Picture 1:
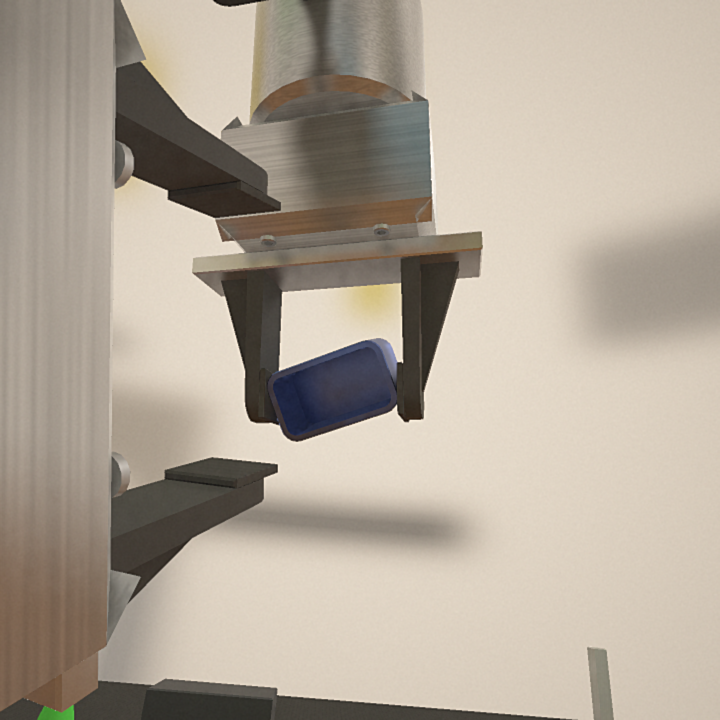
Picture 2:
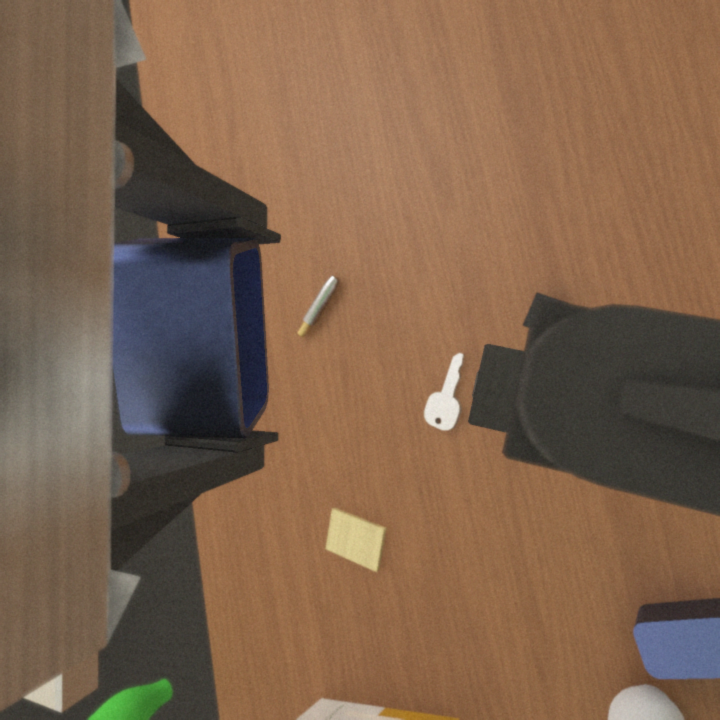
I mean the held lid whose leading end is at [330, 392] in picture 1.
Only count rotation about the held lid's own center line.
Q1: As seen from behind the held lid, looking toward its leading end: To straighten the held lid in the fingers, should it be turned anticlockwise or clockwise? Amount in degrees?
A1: Anticlockwise, 17°
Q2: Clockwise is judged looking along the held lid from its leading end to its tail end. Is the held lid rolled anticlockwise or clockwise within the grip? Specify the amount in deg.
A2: Anticlockwise, 17°
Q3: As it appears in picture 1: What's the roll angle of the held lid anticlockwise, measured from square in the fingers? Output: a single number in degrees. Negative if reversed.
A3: +17
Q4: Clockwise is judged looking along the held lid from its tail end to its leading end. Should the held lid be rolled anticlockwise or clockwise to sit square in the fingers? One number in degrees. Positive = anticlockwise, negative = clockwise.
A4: +17
